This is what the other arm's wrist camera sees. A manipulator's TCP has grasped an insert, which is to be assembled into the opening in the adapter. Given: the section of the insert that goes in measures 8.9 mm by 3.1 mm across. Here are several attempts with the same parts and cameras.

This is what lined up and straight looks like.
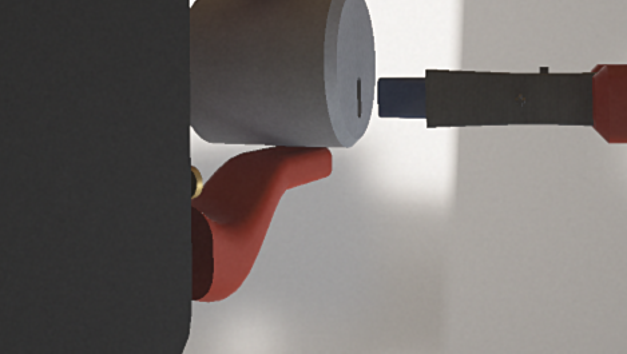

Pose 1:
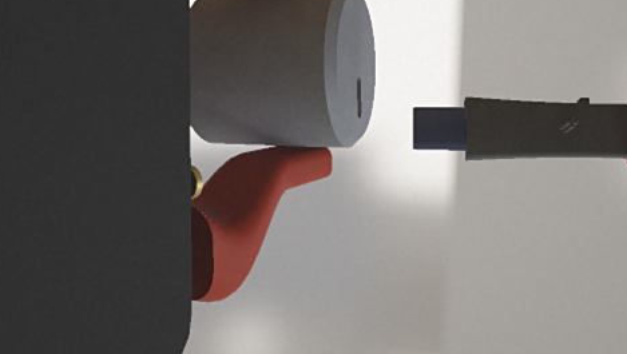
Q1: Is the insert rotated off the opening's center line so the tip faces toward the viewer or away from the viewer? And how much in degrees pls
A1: Toward, 8.7 degrees
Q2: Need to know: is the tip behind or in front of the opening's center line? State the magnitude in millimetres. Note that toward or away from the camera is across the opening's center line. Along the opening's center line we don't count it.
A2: In front, 3.2 mm
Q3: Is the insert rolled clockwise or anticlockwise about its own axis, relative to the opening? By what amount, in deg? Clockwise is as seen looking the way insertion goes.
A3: Clockwise, 15.1 degrees
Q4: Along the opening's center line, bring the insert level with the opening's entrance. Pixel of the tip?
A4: (355, 126)
